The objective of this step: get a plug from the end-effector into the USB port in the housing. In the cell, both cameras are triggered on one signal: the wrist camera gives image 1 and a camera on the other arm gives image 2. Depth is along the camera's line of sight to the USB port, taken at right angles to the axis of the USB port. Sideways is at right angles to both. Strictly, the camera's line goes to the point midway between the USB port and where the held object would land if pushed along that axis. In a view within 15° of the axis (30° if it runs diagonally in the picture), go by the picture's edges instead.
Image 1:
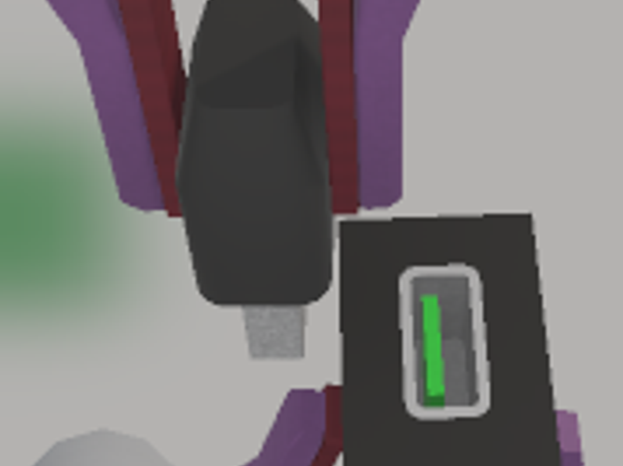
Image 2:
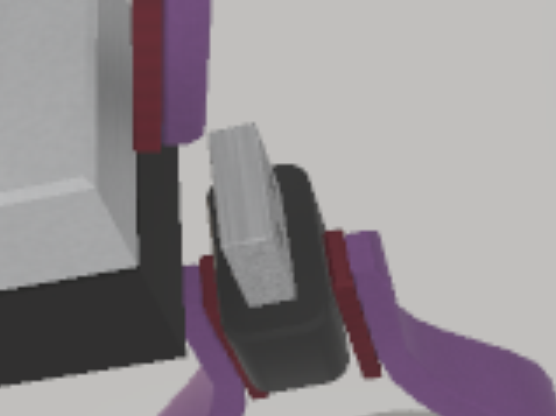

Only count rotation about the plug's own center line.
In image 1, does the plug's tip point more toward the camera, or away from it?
Away

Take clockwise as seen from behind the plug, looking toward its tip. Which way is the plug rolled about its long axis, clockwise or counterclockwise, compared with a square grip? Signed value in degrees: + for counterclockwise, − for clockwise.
0.0
